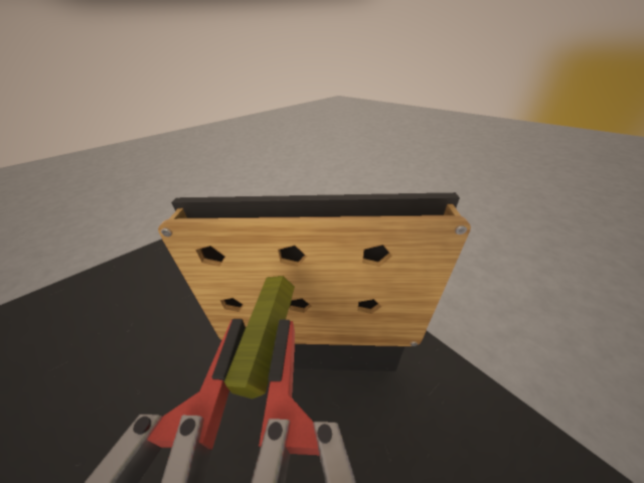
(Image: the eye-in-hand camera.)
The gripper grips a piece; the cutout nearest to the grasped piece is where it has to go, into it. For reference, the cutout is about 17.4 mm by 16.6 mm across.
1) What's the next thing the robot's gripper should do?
Swing the piece's rear end 6 degrees to the right and 4 degrees toward the viewer, pivoting on its tip. Turn it 3 degrees anticlockwise, as seen from its rear end. Shift the piece 3.3 mm to the right and 2.1 mm toward the viewer. Then slide it straight in.

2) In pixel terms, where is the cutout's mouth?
(291, 256)

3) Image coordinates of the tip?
(280, 282)

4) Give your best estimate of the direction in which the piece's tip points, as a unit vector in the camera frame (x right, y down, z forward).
[0.15, -0.66, 0.73]

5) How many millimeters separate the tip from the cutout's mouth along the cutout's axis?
19.1 mm

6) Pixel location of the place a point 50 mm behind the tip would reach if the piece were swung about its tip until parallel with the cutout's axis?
(258, 387)

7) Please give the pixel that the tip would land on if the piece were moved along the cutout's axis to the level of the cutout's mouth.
(285, 257)
